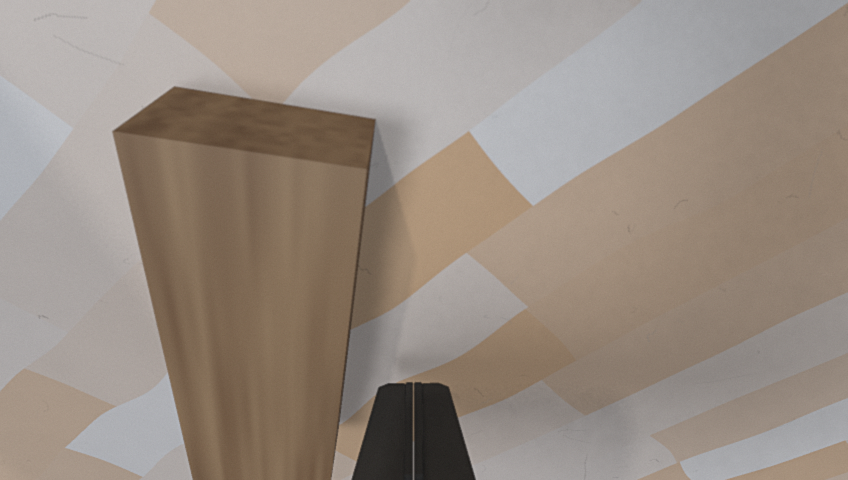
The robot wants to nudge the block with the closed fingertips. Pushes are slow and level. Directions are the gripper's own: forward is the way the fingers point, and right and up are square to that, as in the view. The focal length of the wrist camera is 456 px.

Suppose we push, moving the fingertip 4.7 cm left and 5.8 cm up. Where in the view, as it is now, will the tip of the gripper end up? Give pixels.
(194, 223)

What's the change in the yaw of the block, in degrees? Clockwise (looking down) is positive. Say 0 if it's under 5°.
-21
